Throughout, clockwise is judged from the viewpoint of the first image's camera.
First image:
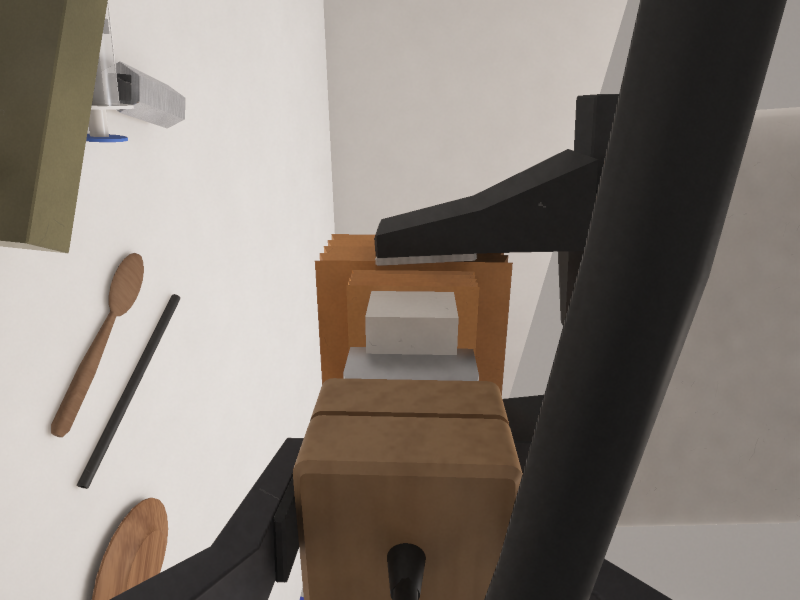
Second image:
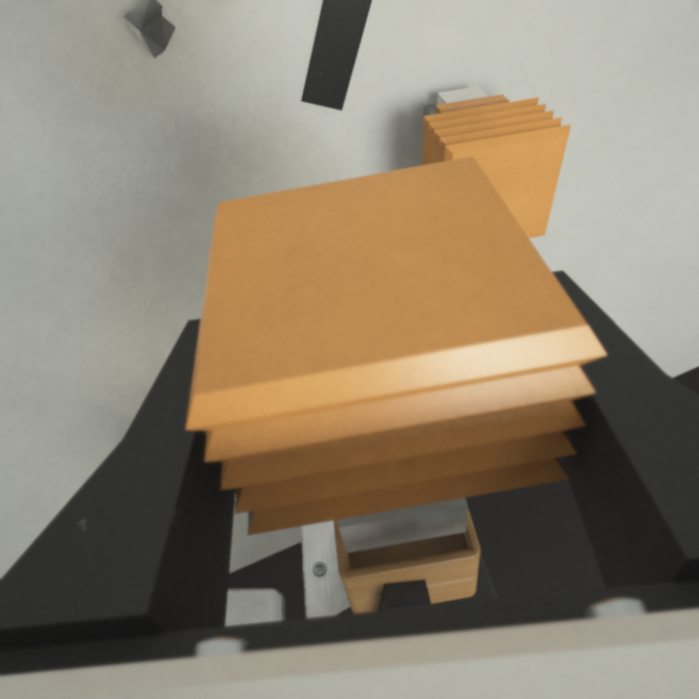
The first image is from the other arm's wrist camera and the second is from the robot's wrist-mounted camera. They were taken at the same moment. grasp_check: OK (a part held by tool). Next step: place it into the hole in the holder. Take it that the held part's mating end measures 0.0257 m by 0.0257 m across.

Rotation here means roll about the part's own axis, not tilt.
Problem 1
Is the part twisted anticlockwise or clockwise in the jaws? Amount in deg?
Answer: 4° clockwise
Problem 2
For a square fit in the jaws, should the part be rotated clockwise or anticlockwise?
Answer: anticlockwise
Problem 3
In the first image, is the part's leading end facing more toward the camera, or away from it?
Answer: toward
